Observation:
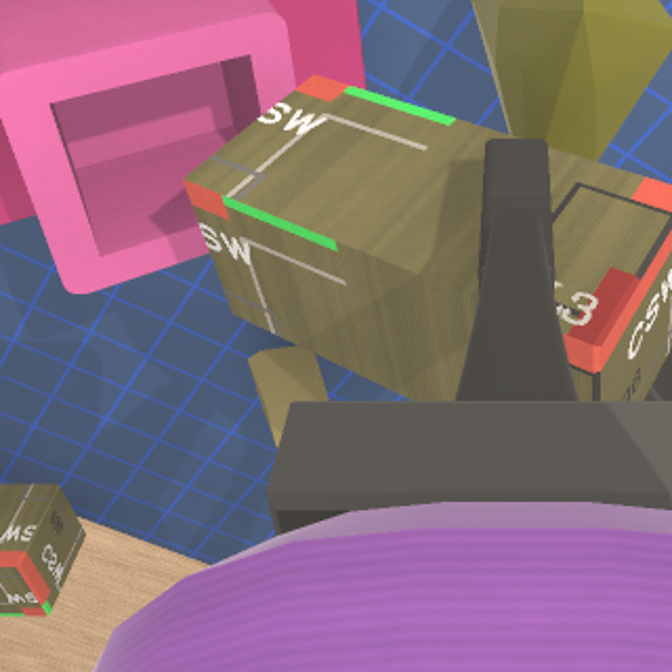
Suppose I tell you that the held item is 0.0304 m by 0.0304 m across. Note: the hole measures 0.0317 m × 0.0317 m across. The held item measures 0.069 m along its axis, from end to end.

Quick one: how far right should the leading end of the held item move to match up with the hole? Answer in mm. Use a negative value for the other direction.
-11

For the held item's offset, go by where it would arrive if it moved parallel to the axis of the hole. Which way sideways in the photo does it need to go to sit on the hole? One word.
left

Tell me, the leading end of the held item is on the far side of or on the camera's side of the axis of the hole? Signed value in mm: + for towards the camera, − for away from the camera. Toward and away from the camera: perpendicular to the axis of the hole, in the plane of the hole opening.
-6

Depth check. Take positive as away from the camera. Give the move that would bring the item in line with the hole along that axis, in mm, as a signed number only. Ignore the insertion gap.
-6

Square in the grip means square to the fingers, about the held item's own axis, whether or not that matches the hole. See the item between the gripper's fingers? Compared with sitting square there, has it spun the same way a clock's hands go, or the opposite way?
It has spun the opposite way to a clock's hands, by 7°.

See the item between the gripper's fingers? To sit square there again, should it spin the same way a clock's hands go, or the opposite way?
It should spin the same way as a clock's hands, by 7°.

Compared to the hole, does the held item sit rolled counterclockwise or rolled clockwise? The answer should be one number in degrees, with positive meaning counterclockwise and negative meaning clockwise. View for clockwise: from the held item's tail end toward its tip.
5

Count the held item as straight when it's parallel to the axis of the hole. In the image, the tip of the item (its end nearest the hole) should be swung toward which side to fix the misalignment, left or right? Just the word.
right

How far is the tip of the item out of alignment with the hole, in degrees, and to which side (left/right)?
29 degrees, left
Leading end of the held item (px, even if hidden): (270, 192)
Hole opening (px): (174, 156)
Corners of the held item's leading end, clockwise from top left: (183, 178), (308, 78), (338, 203), (231, 306)
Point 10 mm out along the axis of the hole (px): (188, 187)
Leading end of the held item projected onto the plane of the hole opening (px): (248, 154)
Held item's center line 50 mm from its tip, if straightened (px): (387, 394)
